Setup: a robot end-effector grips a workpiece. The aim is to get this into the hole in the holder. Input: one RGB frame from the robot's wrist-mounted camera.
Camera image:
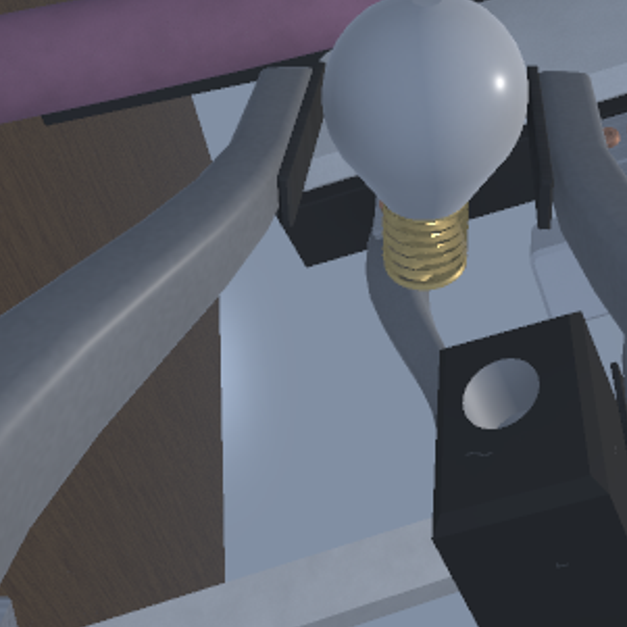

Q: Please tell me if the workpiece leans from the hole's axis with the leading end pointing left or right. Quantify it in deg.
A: 19 degrees left
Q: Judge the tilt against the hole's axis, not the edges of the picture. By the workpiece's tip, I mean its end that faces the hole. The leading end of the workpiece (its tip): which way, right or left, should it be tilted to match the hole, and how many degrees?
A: Right, 19°
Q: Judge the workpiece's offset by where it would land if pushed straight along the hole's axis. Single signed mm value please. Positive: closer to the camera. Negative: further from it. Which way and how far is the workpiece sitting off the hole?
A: 4
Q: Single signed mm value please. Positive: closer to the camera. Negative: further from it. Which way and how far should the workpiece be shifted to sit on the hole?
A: -4
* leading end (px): [425, 262]
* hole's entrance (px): [500, 392]
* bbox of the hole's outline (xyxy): [463, 358, 539, 428]
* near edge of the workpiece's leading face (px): [436, 290]
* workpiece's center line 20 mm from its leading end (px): [425, 141]
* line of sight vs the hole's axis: 45 degrees
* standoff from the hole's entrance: 32 mm
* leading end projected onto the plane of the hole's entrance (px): [498, 420]
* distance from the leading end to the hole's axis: 5 mm
